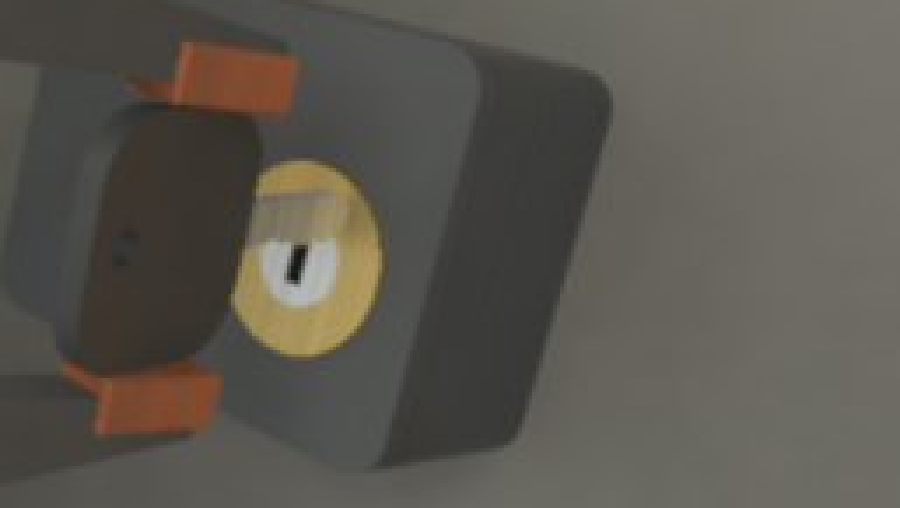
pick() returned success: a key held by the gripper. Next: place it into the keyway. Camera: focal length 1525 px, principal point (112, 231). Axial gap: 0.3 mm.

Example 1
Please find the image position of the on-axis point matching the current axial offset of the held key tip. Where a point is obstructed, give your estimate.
(296, 258)
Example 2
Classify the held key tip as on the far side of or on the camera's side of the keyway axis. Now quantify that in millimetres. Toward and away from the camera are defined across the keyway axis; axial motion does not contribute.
6 mm to the camera's side
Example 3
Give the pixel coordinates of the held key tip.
(338, 214)
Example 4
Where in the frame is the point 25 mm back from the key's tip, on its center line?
(223, 229)
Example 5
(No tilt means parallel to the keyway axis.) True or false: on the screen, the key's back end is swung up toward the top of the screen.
False
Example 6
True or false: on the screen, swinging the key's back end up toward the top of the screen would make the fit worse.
False
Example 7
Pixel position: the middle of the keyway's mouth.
(298, 258)
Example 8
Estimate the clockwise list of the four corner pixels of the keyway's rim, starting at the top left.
(297, 229), (312, 235), (299, 287), (284, 280)
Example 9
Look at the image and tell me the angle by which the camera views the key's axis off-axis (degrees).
29
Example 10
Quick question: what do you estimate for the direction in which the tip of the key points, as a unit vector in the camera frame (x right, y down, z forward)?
[0.61, -0.07, 0.79]
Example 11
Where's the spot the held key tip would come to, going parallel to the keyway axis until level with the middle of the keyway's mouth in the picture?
(340, 214)
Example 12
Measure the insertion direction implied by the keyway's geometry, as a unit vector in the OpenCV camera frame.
[0.70, 0.01, 0.71]
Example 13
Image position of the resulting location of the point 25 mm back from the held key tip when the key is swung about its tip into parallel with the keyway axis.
(201, 209)
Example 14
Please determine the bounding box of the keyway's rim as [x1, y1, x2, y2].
[284, 229, 312, 287]
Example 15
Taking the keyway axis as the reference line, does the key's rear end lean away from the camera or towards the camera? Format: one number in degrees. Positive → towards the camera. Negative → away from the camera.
7
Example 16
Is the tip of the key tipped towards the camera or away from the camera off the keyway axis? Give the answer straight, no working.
away
